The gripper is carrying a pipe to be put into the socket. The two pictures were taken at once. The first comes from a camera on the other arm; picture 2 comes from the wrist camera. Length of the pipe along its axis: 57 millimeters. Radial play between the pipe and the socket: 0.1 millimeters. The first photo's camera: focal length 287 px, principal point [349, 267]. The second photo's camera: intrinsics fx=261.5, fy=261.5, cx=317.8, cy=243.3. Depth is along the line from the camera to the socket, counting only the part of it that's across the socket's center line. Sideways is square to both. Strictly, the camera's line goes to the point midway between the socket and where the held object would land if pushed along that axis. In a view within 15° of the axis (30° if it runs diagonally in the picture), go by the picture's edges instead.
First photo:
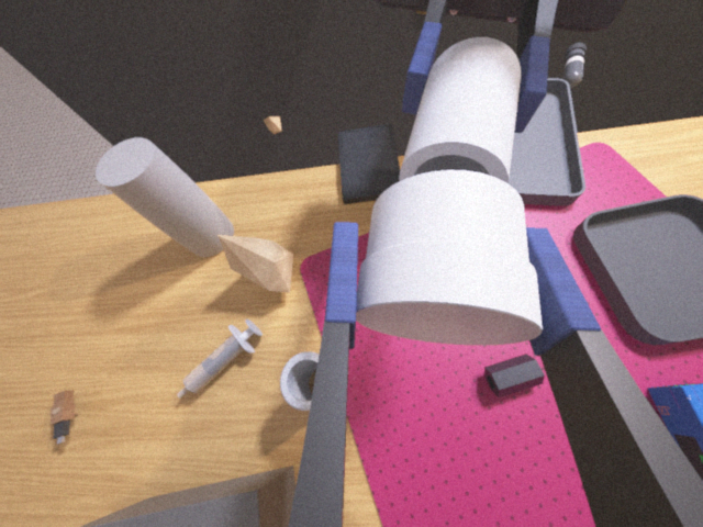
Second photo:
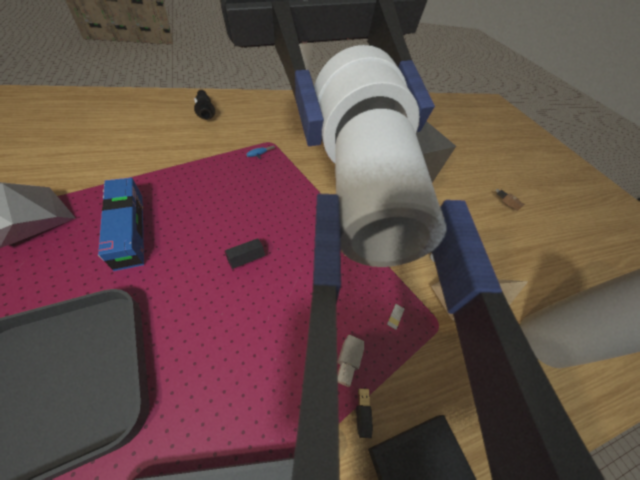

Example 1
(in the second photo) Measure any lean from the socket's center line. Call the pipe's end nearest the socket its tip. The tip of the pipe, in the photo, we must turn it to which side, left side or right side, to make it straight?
left
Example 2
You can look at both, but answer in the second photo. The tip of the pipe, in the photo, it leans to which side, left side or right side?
right
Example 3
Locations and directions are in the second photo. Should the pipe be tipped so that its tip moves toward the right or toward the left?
Its tip should move toward the left.
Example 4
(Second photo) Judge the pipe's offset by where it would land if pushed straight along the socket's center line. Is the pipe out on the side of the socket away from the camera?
No
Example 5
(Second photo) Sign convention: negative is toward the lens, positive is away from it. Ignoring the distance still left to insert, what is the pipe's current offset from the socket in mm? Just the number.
-2.6
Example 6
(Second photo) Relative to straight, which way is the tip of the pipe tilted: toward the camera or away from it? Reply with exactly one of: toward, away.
away
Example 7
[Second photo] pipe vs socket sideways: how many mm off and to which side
1.0 mm, left
